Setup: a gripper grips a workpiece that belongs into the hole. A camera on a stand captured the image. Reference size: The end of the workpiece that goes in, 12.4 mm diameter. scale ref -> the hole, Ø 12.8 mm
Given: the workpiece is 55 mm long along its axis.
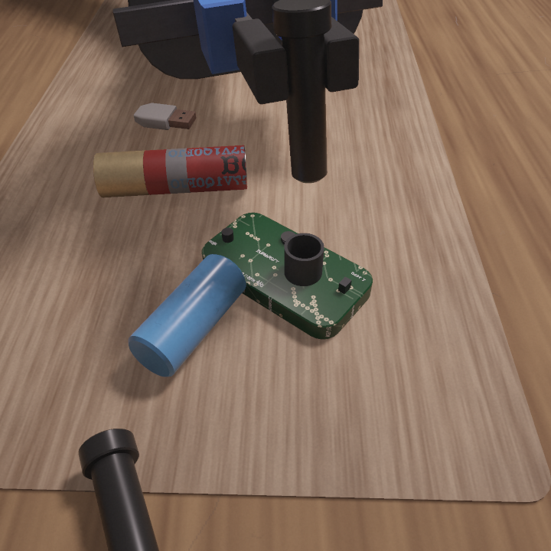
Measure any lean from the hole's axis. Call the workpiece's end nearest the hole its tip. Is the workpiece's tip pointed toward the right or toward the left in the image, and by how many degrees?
Toward the right, 5°
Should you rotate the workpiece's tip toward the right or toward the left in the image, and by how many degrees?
Toward the left, 5°
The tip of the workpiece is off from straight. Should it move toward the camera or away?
away
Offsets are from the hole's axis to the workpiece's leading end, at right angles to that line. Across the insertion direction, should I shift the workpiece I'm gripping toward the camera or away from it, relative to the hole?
I should shift it toward the camera.
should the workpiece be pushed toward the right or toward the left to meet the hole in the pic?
toward the left
